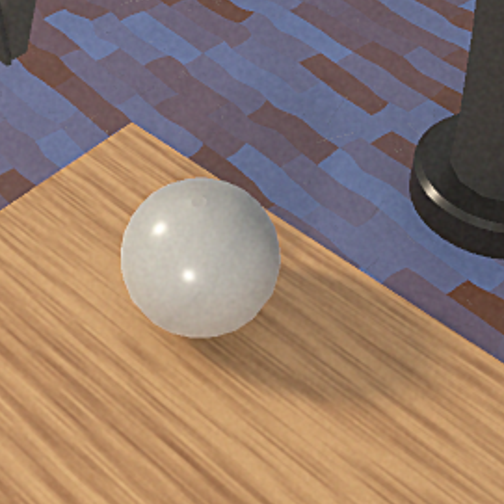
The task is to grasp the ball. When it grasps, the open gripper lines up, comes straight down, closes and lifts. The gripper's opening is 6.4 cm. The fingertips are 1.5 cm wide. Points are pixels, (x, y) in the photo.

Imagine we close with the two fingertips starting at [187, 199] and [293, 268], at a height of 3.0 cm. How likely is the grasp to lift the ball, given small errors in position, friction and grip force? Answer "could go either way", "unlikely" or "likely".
could go either way
